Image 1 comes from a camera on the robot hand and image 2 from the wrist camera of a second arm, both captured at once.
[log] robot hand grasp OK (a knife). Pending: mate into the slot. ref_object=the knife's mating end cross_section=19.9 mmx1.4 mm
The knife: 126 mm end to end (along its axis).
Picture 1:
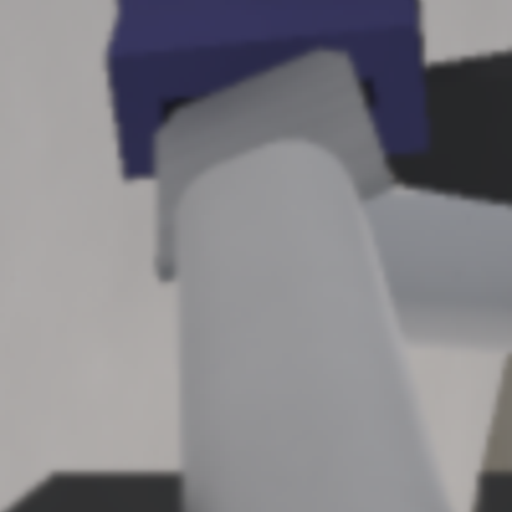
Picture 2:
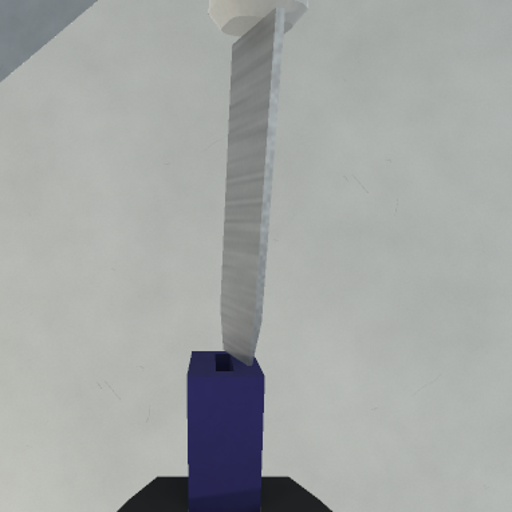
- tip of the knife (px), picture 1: (251, 82)
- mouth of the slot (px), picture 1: (268, 104)
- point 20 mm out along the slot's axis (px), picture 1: (266, 165)
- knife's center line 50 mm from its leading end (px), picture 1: (273, 226)
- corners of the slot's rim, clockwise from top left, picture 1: (159, 100), (373, 77), (376, 108), (163, 130)
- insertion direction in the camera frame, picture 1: [0.00, -0.47, 0.88]
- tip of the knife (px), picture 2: (236, 357)
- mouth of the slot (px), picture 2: (223, 362)
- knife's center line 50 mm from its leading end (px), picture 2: (255, 35)
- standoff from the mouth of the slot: 0.7 mm
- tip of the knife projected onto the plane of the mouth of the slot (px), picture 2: (236, 360)
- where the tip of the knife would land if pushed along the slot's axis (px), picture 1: (251, 80)

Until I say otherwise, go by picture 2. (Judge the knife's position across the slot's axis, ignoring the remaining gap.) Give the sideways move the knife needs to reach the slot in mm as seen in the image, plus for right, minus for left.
-2.5 mm

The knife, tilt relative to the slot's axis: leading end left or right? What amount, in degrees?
left, 2 degrees

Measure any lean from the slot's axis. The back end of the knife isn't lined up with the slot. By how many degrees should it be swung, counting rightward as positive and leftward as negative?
-2°

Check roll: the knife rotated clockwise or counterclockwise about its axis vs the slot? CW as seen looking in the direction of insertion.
counterclockwise

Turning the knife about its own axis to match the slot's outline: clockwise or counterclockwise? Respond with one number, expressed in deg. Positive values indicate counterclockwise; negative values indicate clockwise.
-16

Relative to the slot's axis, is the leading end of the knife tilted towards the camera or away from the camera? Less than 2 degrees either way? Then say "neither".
away

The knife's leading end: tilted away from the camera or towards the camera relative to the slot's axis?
away
